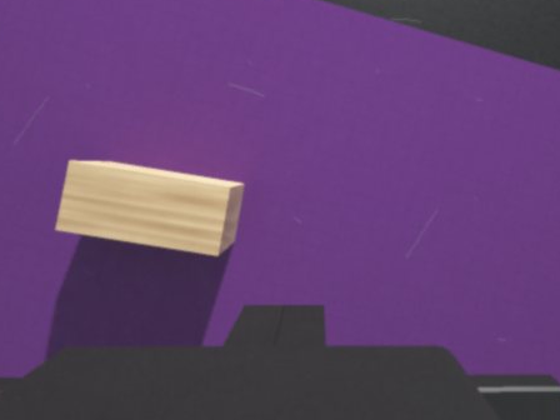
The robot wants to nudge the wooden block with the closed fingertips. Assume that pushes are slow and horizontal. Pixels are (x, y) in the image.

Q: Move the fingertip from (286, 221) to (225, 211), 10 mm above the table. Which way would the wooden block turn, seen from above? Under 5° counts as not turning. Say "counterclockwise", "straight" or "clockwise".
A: straight

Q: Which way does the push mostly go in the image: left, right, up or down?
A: left
